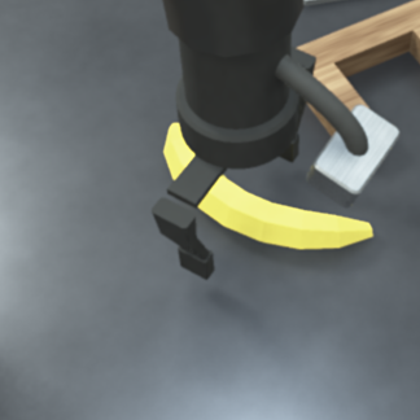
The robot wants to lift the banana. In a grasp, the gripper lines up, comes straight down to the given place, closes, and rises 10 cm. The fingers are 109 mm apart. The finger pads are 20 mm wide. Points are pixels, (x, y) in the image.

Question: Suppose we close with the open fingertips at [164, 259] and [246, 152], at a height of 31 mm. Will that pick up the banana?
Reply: No.
